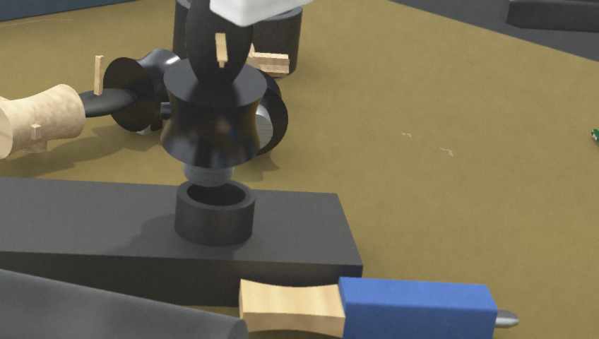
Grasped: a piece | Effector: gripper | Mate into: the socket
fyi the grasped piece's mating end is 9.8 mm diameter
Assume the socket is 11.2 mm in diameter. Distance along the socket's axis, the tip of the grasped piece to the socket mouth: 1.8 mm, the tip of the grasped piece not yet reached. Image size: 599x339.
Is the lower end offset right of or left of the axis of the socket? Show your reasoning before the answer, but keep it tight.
Lower end at (208, 172), socket at (216, 193)
Gap along the axis ≈ 1.8 mm
Pushed straight in, it lands at (207, 181)
Its miss has a component of 10.0 px left
Scale that way ≈ 5.27 px/mm
Offset = 10.0 / 5.27 = 1.9 mm
Final answer: Left
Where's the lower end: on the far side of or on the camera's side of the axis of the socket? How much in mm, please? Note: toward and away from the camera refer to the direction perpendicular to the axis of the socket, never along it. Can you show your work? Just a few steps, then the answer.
Lower end at (208, 172), socket at (216, 193)
Gap along the axis ≈ 1.8 mm
Pushed straight in, it lands at (207, 181)
Its miss has a component of 11.0 px away from the camera
Scale that way ≈ 2.13 px/mm
Offset = 11.0 / 2.13 = 5.2 mm
Final answer: 5.2 mm to the far side
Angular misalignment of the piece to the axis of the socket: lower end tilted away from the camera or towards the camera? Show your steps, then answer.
If it were straight, the piece would be seen about 67° from end-on
It's seen about 56° from end-on
Its top leans 67 - 56 = 11° towards the camera, so its lower end points away from the camera
Final answer: Away
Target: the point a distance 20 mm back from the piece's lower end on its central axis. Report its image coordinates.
(215, 82)
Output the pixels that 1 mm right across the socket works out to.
5.3
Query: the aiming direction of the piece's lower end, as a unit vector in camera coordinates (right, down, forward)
[-0.11, 0.82, 0.55]
